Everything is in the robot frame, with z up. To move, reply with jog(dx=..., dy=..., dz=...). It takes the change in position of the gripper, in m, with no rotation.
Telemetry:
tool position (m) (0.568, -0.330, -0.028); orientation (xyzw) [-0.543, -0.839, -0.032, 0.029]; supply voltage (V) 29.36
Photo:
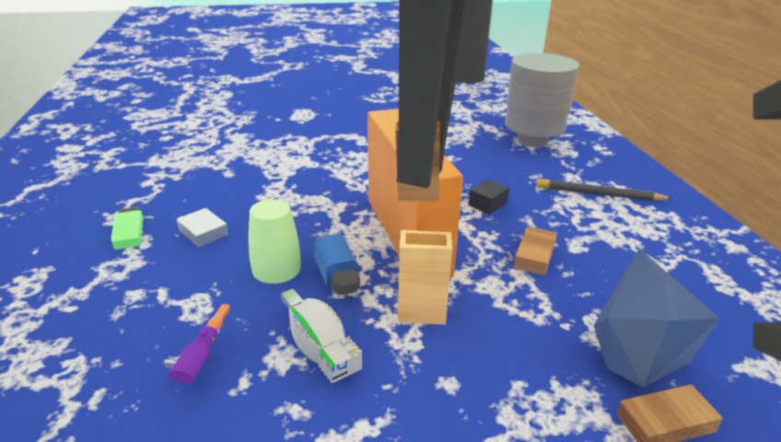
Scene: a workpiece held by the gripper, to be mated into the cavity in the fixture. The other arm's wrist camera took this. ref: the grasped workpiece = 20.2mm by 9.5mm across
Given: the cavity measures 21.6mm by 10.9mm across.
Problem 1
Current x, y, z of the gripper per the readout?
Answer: (0.568, -0.330, -0.028)
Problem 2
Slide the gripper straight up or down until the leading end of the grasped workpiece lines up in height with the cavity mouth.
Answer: jog(dx=0.000, dy=0.000, dz=-0.027)
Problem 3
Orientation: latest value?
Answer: [-0.543, -0.839, -0.032, 0.029]
